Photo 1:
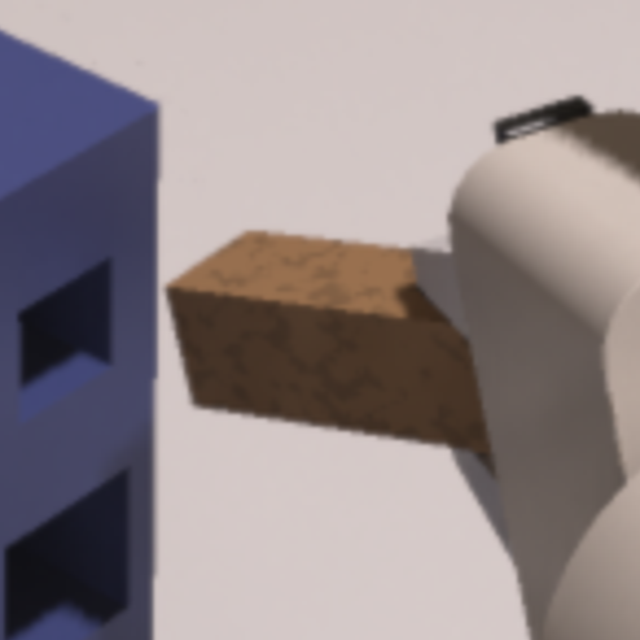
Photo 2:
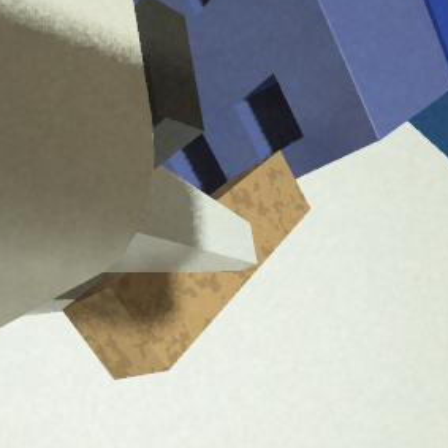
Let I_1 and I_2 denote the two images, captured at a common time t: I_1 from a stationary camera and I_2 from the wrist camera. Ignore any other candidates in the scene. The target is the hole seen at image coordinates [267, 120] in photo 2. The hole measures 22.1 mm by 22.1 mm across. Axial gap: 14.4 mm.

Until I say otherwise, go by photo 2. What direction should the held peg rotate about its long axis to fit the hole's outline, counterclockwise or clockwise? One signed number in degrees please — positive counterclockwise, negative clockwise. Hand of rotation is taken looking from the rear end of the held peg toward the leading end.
0
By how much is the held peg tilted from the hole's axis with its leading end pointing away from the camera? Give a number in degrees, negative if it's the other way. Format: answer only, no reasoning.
17
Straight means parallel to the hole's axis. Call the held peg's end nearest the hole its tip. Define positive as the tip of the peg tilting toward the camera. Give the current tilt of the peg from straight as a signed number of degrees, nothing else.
-17
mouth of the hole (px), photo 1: (66, 339)
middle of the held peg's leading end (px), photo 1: (220, 317)
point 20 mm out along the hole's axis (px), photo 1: (158, 387)
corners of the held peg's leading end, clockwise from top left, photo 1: (163, 286), (247, 229), (274, 348), (192, 407)
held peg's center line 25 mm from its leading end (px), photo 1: (340, 334)
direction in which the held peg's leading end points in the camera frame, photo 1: [-0.73, -0.12, 0.67]
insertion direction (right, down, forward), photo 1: [-0.74, -0.39, 0.55]
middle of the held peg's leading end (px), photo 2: (268, 193)
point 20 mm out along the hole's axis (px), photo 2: (228, 143)
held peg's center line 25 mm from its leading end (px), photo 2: (235, 224)
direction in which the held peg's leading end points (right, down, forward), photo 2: [0.56, -0.57, 0.61]
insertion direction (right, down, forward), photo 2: [0.74, -0.56, 0.37]
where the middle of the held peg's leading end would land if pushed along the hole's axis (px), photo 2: (294, 176)
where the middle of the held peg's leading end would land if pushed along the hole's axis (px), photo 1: (154, 285)
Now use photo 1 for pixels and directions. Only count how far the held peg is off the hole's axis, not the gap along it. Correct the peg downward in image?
Yes
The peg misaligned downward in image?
No
